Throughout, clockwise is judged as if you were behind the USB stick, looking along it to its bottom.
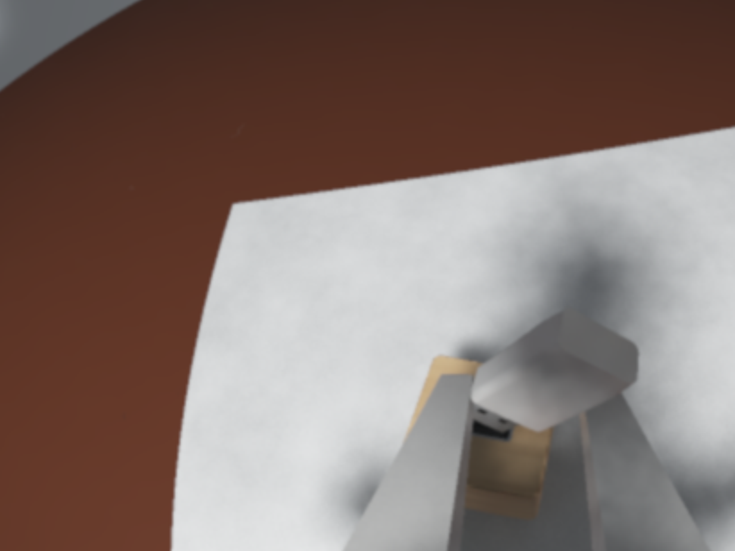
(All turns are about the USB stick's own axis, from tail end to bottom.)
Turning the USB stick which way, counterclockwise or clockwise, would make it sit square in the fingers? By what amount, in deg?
counterclockwise, 13.5 degrees
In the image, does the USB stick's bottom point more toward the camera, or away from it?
away
